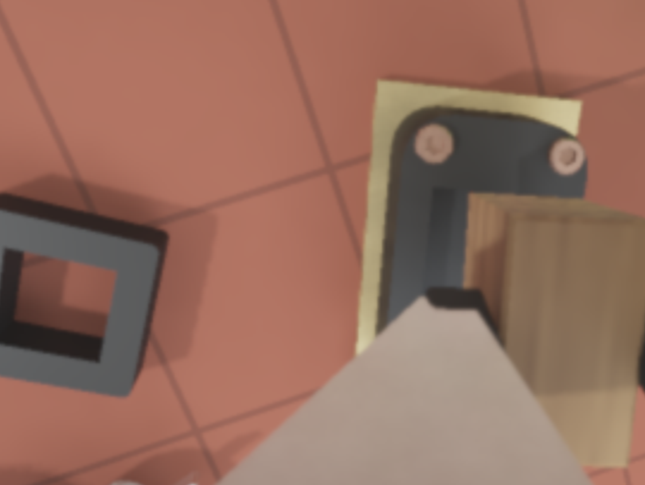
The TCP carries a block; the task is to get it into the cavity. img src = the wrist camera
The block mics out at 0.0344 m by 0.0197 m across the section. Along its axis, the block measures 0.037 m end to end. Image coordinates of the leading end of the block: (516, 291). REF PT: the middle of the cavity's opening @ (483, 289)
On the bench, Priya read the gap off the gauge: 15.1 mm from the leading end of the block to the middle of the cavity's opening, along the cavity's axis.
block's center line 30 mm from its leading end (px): (560, 334)
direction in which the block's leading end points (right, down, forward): [-0.12, -0.21, 0.97]
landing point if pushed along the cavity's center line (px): (496, 266)
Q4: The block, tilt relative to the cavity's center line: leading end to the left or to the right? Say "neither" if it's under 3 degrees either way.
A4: right
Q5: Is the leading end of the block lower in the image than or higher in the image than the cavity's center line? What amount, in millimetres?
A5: higher, 4.5 mm
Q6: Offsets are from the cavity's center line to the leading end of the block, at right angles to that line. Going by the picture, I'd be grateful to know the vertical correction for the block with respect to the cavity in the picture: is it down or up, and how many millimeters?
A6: Down, 4.5 mm
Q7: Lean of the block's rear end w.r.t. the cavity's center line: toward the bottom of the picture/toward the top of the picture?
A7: up
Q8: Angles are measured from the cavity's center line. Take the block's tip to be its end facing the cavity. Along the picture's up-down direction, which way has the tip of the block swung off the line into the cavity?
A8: Downward
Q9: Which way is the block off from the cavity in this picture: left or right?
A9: right
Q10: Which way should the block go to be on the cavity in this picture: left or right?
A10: left
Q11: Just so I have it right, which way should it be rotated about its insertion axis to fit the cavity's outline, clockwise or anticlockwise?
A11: Clockwise
